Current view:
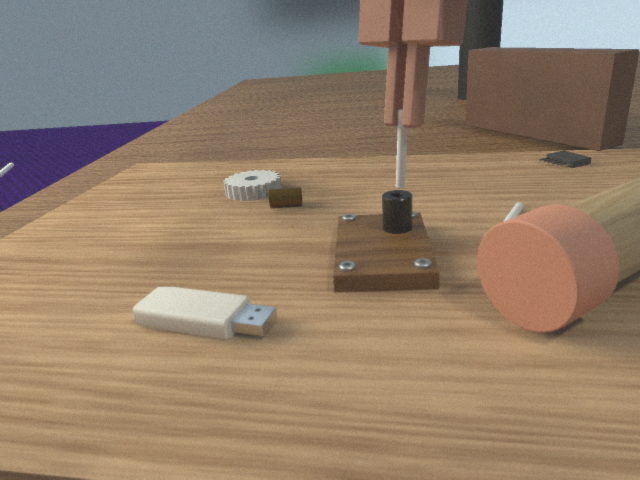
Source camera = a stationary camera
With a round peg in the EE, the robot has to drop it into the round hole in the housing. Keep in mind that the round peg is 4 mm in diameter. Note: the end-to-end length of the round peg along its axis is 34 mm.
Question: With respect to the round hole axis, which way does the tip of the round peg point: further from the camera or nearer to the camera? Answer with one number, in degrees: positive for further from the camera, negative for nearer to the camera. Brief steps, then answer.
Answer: Tip at (400, 187)
20 mm back along its center line: (401, 143)
If it were straight, that would be at (399, 143)
The difference has a component of 0.3 px nearer to the camera
At about 0.56 px/mm, that's 0.3 / 0.56 = 0.5 mm
Its tail end leans asin(0.5 / 20) = 1° that way, so its tip points further from the camera
Answer: +1
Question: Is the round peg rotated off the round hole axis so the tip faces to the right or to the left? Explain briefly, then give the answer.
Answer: Tip at (400, 187)
20 mm back along its center line: (401, 143)
If it were straight, that would be at (399, 143)
The difference has a component of 2.2 px to the right
At about 2.35 px/mm, that's 2.2 / 2.35 = 0.9 mm
Its tail end leans asin(0.9 / 20) = 3° that way, so its tip points to the left
Answer: left
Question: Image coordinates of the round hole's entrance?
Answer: (397, 194)
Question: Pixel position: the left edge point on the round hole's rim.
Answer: (391, 194)
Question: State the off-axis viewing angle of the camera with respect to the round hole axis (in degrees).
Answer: 71
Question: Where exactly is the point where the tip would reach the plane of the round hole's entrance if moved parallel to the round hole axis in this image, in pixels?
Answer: (400, 192)
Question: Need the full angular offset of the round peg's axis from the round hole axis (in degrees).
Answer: 3
